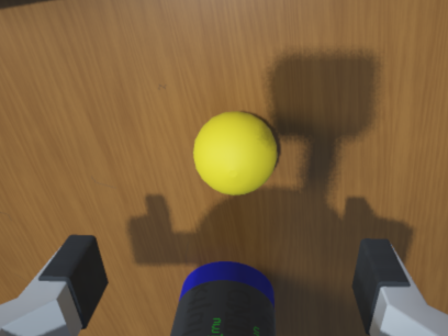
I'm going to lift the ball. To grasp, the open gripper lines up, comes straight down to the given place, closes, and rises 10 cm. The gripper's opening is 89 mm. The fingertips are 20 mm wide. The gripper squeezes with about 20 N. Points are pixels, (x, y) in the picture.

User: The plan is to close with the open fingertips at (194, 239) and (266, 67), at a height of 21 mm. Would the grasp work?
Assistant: Yes
